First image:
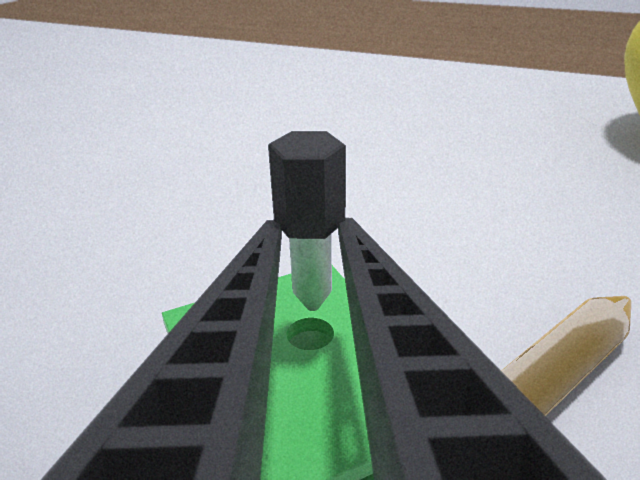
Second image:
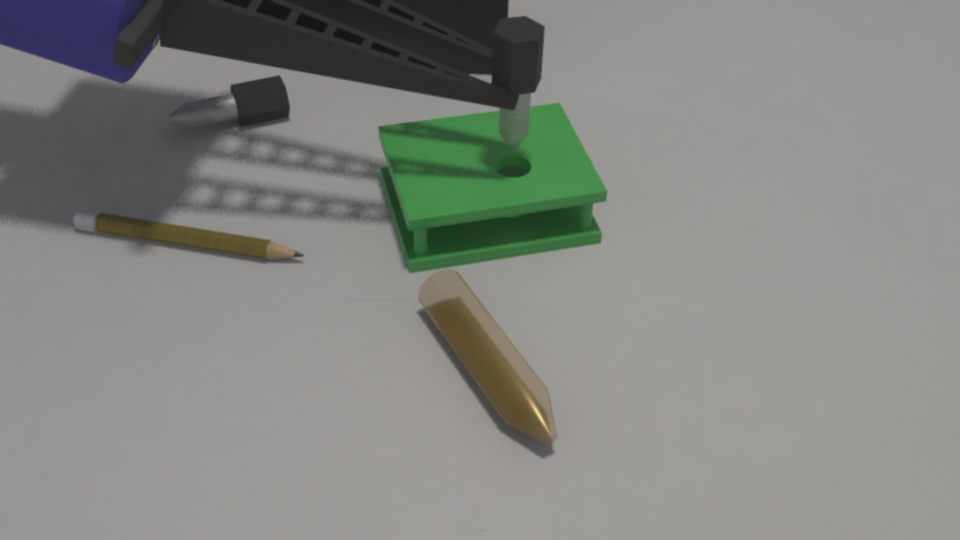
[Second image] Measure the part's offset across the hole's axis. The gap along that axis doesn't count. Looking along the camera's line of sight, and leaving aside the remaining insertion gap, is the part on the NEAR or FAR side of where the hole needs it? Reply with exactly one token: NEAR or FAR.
NEAR
